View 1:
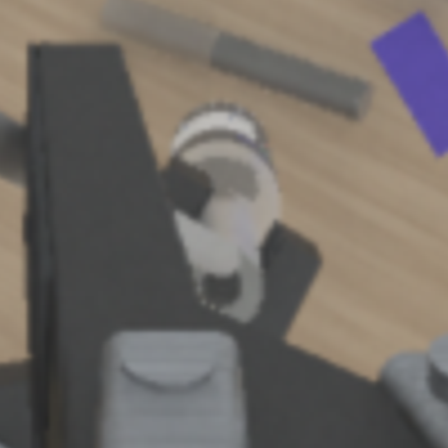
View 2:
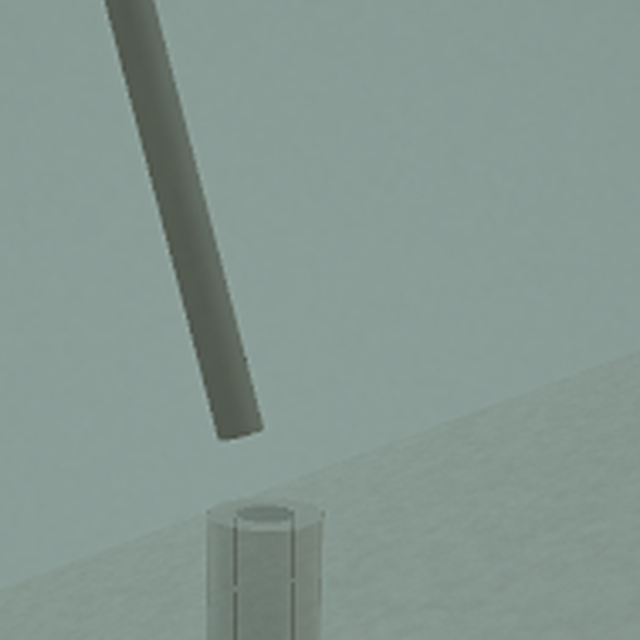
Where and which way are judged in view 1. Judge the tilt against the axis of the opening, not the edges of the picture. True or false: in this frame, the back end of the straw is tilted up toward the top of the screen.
True
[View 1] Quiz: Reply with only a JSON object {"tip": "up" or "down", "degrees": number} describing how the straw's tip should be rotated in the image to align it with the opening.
{"tip": "up", "degrees": 14}
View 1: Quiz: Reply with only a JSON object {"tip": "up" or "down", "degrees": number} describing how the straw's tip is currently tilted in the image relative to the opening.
{"tip": "down", "degrees": 14}
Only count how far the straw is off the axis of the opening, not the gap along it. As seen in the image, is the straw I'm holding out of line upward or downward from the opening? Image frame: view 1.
upward
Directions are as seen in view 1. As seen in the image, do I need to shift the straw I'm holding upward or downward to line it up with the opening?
downward
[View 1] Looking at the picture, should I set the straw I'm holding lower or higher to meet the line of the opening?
lower
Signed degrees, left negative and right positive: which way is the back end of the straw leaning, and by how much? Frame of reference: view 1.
-9°
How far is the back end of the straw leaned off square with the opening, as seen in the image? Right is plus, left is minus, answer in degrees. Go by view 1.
-9°
